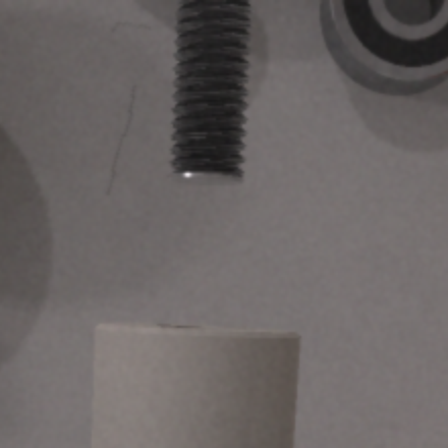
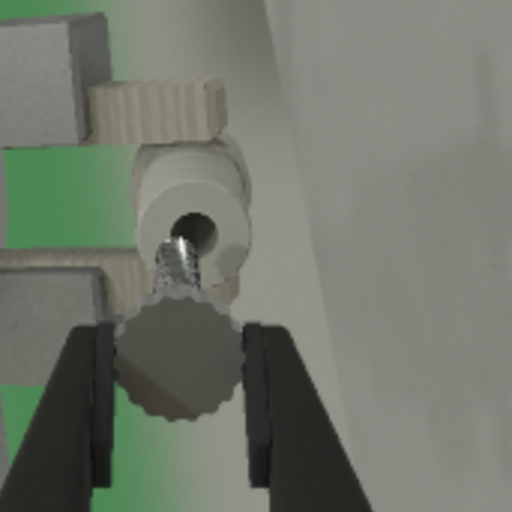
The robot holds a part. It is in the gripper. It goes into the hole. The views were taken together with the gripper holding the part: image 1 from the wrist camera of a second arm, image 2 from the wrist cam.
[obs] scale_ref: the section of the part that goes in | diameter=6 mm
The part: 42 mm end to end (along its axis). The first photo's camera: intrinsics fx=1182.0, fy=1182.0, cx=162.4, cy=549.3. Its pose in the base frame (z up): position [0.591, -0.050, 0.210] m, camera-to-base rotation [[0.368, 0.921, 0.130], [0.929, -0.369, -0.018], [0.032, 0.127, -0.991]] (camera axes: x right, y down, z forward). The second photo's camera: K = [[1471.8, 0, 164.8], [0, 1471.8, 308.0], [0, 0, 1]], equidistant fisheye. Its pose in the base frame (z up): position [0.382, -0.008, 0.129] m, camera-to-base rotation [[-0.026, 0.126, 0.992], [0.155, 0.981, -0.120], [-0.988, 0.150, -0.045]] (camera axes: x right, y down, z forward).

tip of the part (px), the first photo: (206, 181)
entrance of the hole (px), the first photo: (198, 327)
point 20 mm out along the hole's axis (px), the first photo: (210, 62)
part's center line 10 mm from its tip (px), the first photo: (213, 41)
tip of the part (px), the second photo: (176, 258)
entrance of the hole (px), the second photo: (194, 236)
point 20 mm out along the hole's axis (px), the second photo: (197, 274)
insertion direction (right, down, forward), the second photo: [0.00, -0.29, 0.96]
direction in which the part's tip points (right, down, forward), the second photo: [0.00, -0.29, 0.96]
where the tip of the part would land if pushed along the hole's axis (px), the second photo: (175, 238)
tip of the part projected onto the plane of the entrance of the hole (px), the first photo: (199, 328)
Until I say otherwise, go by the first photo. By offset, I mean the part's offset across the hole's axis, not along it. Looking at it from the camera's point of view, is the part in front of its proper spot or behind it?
front
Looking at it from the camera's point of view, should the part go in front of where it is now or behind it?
behind
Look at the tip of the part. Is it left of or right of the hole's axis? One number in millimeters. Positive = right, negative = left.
0
